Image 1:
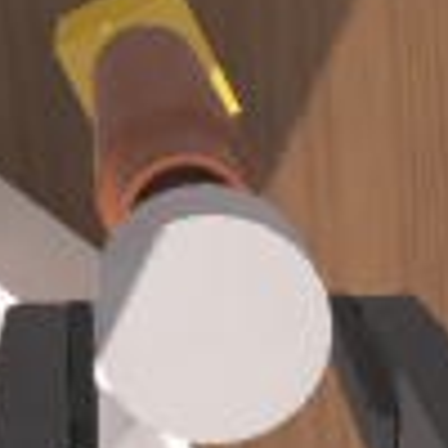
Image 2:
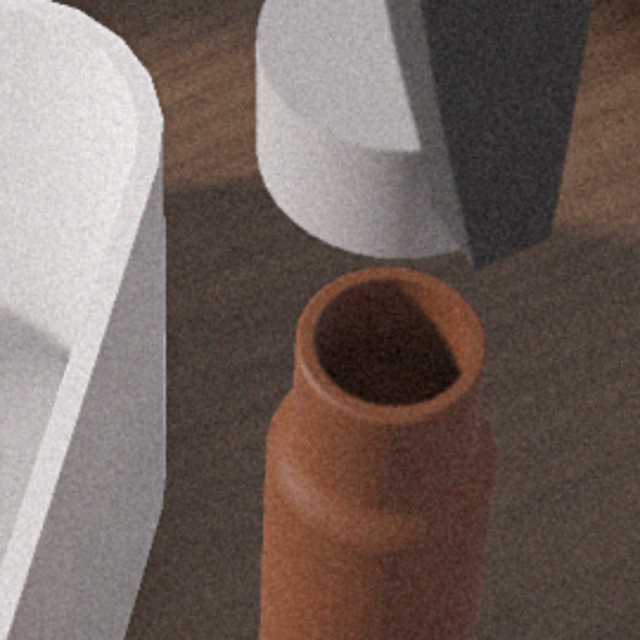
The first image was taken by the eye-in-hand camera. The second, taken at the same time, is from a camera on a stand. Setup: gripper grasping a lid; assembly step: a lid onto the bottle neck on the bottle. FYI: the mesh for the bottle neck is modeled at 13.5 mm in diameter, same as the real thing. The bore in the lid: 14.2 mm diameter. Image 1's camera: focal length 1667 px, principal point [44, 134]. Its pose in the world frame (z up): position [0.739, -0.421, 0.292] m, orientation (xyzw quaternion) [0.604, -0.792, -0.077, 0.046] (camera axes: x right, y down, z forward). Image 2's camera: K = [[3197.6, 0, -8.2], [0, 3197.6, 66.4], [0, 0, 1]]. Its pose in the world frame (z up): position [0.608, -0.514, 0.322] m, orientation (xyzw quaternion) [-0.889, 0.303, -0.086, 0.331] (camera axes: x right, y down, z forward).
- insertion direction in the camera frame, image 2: [0.05, 0.64, 0.77]
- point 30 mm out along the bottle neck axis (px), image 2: [414, 69]
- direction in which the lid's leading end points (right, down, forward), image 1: [0.04, -0.19, 0.98]
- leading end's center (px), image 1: [204, 290]
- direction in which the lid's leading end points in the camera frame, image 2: [0.07, 0.65, 0.76]
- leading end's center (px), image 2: [397, 150]
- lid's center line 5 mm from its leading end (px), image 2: [399, 100]
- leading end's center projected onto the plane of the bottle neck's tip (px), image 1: [187, 228]
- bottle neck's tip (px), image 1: [186, 220]
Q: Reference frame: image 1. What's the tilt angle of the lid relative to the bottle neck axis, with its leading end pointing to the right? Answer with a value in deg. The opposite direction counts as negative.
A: 1
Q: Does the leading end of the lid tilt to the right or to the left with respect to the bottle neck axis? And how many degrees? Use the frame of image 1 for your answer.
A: 1 degree right
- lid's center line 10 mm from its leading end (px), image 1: [211, 326]
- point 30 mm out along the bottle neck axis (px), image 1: [211, 307]
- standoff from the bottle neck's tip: 22.2 mm
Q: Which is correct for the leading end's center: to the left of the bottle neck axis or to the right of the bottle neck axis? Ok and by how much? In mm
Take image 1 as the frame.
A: 0.0 mm
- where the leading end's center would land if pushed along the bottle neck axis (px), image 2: [381, 345]
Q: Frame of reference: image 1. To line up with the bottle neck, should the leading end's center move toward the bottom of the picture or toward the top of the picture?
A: up
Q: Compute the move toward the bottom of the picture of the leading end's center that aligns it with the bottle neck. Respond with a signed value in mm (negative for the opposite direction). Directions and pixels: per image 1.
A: -0.8
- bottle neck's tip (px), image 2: [391, 341]
